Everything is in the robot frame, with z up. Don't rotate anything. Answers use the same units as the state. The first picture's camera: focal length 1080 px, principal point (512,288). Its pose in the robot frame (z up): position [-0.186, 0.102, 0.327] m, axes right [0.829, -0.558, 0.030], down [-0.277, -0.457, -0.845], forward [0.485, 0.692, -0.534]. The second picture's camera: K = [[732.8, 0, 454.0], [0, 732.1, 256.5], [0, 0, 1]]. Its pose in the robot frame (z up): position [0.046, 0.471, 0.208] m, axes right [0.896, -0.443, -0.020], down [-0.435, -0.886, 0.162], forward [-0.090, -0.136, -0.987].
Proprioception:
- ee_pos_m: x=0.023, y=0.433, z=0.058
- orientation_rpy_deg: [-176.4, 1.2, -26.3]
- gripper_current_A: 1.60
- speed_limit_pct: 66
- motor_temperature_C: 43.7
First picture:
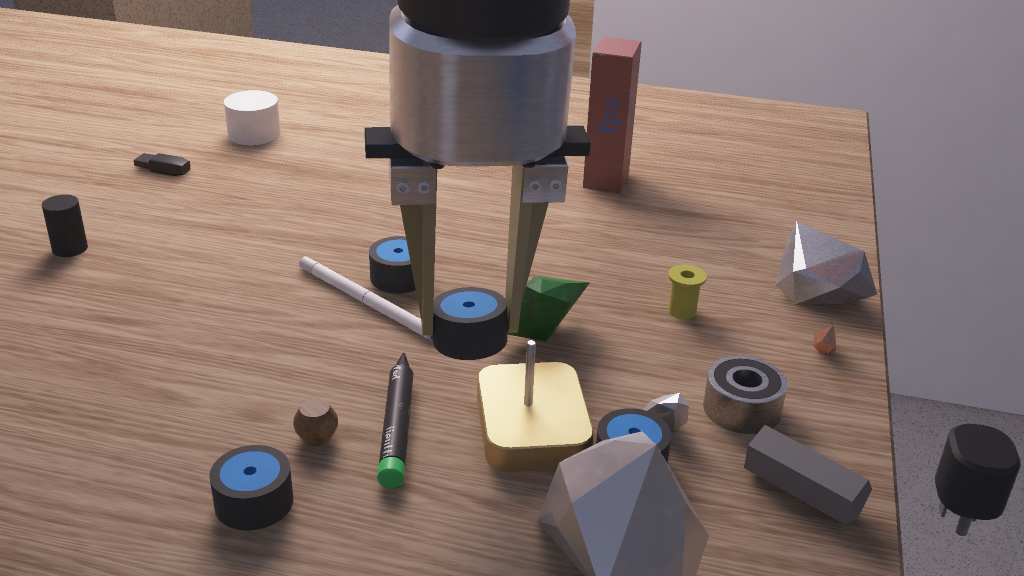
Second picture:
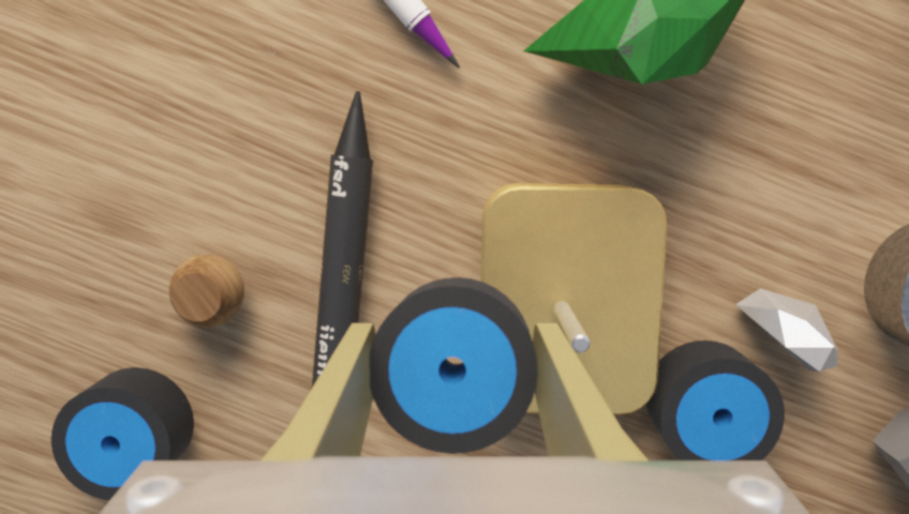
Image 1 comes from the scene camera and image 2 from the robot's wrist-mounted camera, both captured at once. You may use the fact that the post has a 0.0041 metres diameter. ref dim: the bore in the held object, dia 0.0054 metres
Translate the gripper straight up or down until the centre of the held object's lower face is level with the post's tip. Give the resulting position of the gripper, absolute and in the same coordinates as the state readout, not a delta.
x=0.023, y=0.433, z=0.055

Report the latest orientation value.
[-176.4, 1.2, -26.3]
